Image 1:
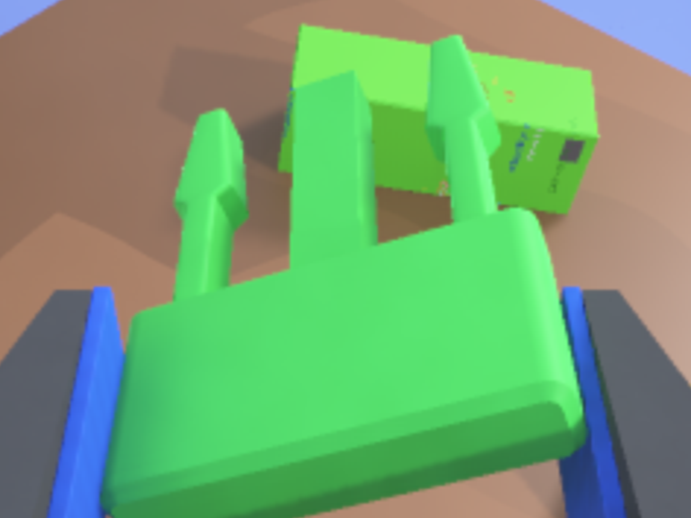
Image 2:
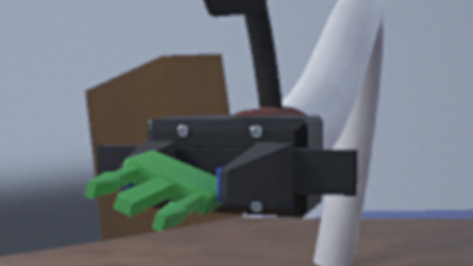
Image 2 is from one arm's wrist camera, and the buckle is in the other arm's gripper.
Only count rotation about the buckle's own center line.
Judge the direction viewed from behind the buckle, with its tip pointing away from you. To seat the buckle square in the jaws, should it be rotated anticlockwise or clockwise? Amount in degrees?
Clockwise, 20°
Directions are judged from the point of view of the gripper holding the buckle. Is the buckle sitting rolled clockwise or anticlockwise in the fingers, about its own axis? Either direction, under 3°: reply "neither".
Anticlockwise
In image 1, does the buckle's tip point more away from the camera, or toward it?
Away
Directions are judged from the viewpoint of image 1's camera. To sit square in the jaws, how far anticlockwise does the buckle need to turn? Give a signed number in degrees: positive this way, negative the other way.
-20
